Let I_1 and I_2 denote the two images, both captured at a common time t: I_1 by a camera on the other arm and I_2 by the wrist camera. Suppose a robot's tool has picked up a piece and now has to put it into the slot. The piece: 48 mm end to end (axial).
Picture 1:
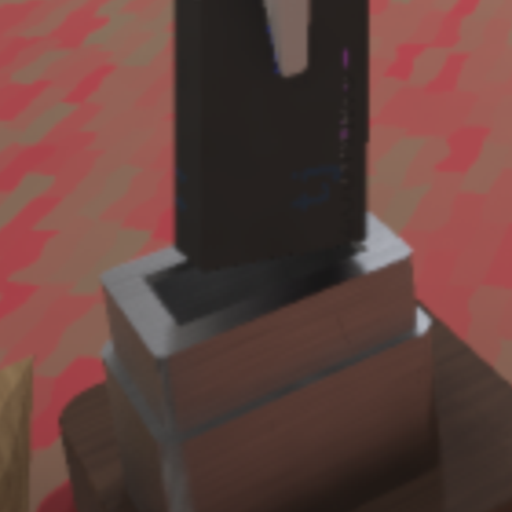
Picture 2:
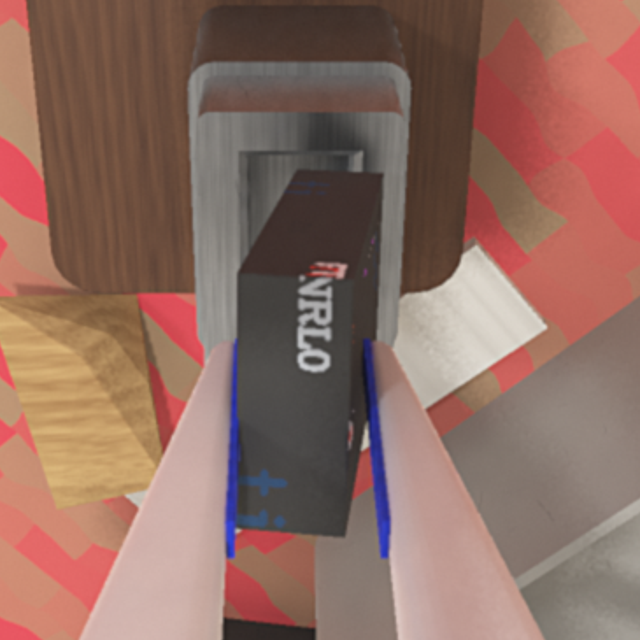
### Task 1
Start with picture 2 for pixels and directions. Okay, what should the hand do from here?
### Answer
Tilt the piece's rear end 7 degrees right and 12 degrees farther from the camera, pivoting on its tip. Move the piece 5.2 mm left. Then push it straight in.
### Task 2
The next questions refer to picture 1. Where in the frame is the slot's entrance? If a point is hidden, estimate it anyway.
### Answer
(256, 263)
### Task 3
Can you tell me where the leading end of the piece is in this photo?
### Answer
(272, 245)
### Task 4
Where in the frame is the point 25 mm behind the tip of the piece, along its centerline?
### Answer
(272, 94)
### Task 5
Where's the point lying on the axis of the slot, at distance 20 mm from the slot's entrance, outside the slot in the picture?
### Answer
(242, 157)
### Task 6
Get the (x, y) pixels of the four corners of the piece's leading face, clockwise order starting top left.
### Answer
(174, 249), (334, 220), (367, 241), (201, 273)
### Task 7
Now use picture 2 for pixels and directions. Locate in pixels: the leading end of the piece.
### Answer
(337, 272)
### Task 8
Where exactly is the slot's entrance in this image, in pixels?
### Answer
(299, 261)
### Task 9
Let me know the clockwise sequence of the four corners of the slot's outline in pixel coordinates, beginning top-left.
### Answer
(246, 158), (354, 158), (348, 355), (249, 355)
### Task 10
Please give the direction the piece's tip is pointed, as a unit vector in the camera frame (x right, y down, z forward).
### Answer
[0.14, -0.31, 0.94]
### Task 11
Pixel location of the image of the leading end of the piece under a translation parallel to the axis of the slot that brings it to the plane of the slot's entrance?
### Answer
(335, 253)
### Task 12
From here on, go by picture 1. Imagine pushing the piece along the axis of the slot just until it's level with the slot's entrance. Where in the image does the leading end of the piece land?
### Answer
(275, 274)
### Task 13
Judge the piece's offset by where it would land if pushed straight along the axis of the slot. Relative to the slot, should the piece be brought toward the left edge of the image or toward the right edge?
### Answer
It should be brought toward the left edge.
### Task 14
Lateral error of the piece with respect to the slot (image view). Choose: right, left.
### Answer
Right
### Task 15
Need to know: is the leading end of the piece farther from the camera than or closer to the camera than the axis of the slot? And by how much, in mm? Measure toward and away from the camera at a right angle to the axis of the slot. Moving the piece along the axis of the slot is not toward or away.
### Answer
Closer, 4.4 mm
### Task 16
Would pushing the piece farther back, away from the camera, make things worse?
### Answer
No
